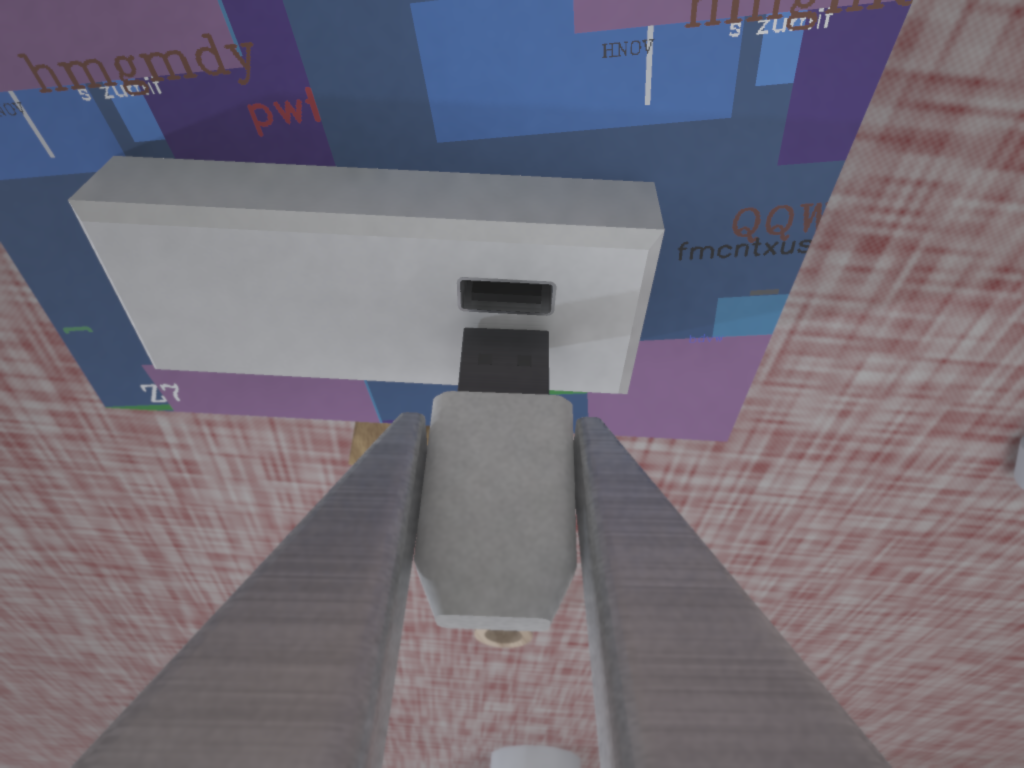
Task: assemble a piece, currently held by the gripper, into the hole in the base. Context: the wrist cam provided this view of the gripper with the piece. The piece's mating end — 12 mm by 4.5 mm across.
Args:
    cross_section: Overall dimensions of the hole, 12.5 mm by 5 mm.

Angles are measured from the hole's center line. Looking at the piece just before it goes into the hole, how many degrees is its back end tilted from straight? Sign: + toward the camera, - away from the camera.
-9°
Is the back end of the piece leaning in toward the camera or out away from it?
away
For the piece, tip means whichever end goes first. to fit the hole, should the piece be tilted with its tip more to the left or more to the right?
right
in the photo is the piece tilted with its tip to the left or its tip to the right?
left
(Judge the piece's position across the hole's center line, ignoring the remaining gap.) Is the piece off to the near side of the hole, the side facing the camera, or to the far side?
far
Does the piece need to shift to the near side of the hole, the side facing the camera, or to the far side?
near
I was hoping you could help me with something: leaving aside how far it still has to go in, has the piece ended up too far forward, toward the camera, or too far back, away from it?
back
